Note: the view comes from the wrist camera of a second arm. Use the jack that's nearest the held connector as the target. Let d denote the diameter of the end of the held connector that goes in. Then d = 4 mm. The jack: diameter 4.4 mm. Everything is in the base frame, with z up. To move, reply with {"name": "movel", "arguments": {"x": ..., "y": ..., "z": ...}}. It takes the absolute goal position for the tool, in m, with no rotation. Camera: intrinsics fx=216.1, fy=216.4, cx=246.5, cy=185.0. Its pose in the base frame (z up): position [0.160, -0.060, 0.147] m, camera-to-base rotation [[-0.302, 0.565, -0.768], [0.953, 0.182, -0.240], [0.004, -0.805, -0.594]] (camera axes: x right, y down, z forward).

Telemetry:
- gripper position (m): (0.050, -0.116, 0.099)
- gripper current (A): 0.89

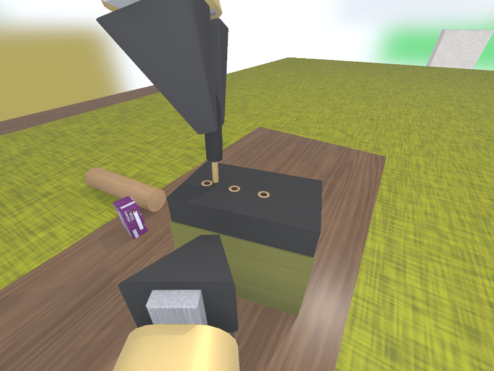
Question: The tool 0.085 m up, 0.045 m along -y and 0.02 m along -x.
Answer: {"name": "movel", "arguments": {"x": 0.030, "y": -0.161, "z": 0.184}}
